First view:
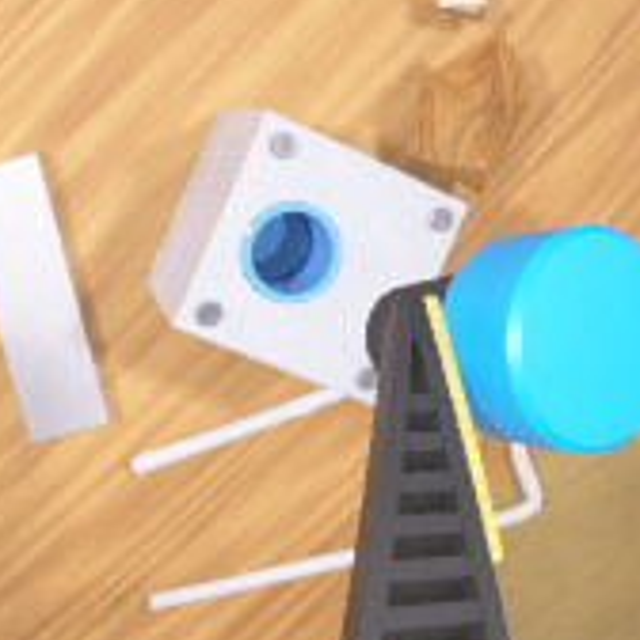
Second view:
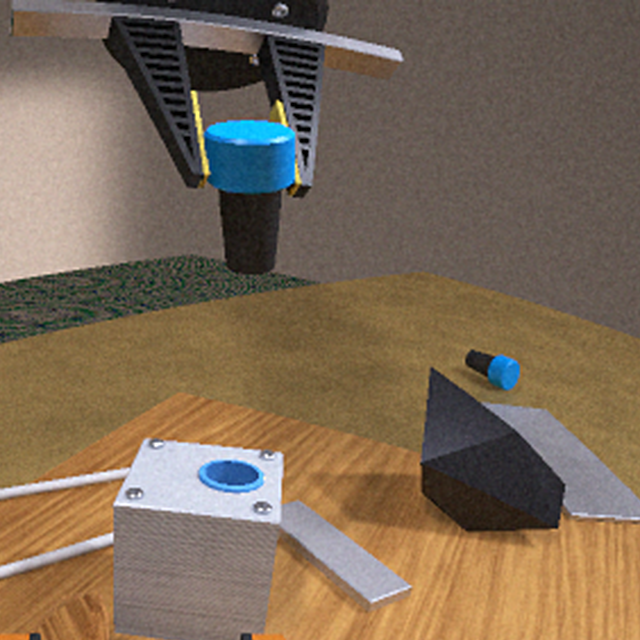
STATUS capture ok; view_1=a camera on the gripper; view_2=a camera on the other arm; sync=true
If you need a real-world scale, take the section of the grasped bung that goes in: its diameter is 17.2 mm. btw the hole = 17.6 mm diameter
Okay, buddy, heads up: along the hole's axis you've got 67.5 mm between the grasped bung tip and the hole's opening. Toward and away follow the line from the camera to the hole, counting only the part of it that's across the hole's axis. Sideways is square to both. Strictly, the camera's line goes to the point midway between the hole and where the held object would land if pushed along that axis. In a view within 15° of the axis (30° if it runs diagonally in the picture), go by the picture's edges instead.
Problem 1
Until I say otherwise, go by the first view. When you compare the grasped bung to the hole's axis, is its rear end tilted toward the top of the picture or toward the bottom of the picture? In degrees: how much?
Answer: up, 15°
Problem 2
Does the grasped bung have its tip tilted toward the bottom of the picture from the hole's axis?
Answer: yes
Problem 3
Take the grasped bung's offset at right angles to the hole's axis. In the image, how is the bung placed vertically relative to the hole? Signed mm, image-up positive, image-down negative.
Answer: -1.2 mm
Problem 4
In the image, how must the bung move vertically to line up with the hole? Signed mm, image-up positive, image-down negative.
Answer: +1.2 mm
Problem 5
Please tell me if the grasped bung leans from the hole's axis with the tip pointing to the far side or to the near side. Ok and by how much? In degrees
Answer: 0°
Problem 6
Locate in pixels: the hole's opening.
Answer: (292, 253)
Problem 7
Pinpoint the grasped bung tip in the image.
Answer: (409, 335)
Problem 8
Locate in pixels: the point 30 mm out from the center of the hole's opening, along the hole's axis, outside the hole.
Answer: (337, 280)
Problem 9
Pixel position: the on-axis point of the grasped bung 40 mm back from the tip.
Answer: (598, 339)
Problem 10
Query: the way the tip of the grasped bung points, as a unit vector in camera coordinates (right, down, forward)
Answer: [-0.20, 0.05, 0.98]
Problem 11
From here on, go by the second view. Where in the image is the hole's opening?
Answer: (231, 473)
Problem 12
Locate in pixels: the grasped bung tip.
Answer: (250, 264)
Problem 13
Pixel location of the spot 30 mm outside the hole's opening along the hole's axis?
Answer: (238, 385)
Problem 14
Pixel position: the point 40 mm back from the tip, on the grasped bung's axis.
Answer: (249, 132)
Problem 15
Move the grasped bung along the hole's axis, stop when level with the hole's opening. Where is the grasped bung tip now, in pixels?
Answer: (235, 471)
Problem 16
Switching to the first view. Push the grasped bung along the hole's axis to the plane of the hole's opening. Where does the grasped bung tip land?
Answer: (286, 256)
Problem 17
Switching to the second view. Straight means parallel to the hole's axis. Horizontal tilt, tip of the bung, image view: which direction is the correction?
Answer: Left
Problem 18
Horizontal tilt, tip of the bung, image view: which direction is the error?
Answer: Right
